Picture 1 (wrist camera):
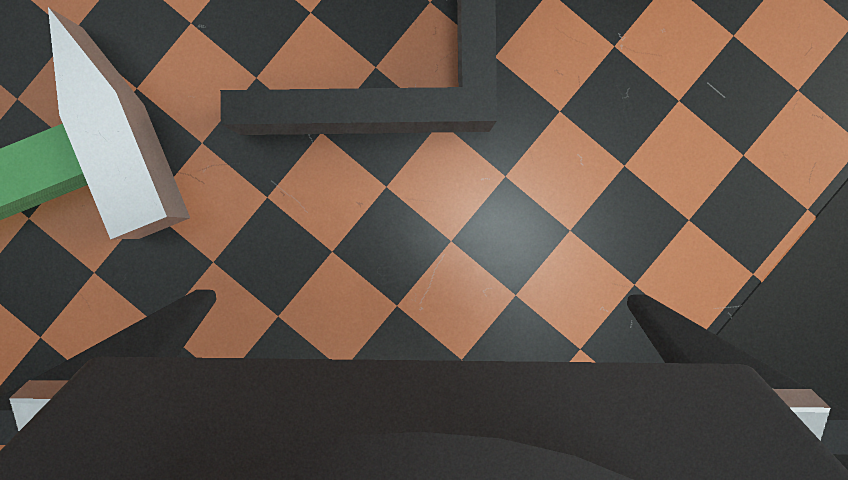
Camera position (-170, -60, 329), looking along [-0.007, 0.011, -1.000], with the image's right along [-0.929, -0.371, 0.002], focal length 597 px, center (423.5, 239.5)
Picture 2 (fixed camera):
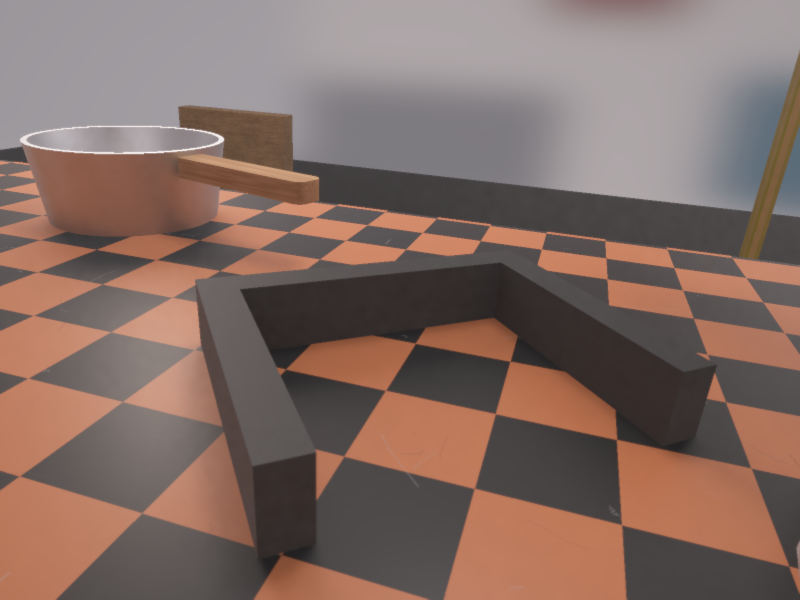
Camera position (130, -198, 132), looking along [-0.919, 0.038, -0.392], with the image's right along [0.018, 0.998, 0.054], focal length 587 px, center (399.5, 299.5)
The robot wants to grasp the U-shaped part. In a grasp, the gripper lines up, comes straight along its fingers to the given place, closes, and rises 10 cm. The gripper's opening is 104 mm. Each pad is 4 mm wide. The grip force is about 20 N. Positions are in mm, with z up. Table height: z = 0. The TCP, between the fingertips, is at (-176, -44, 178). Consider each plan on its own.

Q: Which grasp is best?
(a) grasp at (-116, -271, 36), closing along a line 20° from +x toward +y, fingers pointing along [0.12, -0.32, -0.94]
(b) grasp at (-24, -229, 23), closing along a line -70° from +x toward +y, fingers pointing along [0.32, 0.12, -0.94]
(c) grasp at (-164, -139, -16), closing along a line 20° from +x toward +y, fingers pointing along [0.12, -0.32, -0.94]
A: (b)
